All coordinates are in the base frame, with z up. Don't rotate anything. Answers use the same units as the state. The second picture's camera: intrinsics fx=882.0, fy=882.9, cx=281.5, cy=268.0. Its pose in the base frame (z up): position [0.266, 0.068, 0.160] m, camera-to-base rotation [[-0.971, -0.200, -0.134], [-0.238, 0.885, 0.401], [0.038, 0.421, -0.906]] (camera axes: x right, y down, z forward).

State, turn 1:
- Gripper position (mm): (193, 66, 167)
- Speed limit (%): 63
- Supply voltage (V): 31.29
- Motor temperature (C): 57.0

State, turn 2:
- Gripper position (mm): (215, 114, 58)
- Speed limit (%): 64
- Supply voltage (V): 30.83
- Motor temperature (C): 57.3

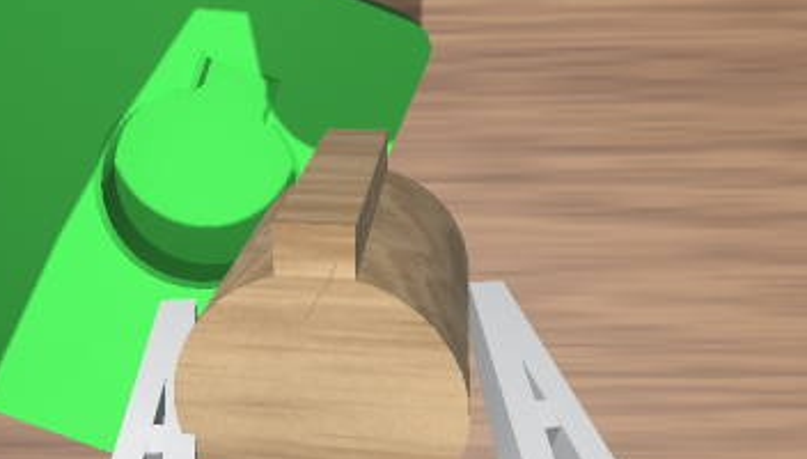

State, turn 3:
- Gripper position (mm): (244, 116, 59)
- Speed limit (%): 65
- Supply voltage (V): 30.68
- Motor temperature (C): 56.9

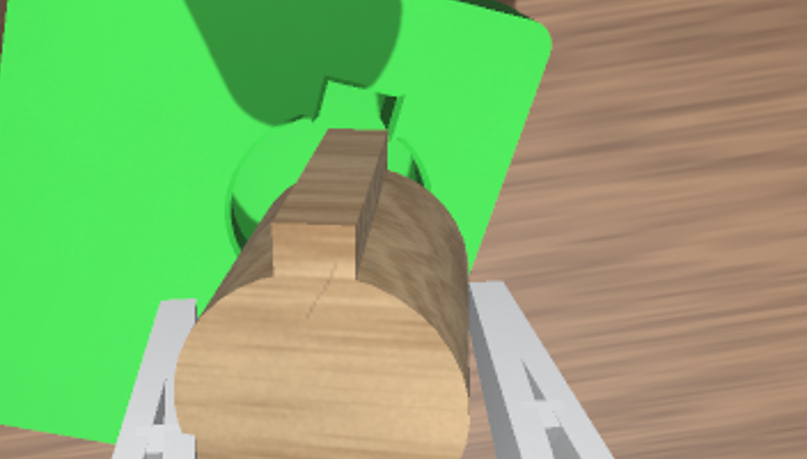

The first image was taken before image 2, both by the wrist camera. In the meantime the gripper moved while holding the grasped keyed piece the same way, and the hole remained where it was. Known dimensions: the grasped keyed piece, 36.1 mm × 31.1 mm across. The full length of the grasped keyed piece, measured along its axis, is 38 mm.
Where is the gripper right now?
(244, 116, 59)

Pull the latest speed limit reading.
65%

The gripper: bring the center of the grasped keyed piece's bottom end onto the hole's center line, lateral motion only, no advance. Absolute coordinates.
(244, 120, 59)
